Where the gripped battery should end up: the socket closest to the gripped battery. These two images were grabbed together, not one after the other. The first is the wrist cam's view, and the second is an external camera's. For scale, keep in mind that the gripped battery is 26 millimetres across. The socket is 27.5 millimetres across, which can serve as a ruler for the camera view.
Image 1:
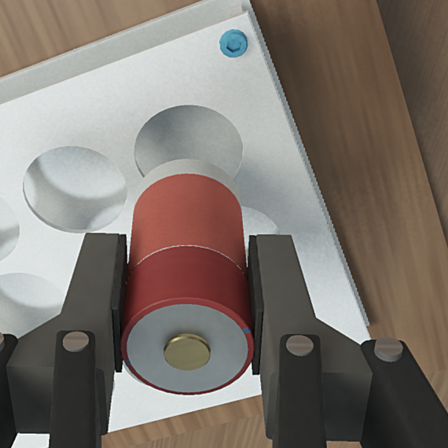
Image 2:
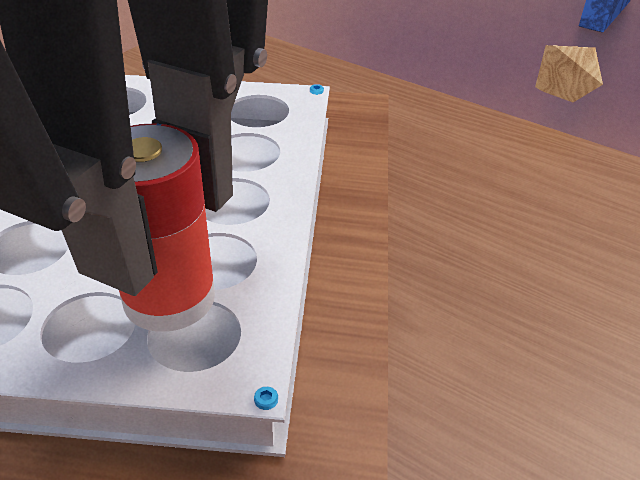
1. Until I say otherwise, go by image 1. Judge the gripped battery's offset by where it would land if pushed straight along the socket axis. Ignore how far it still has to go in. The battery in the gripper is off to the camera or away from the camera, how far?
Away from the camera, 7.3 mm.

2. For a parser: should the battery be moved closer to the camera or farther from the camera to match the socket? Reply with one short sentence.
It should be moved closer to the camera.
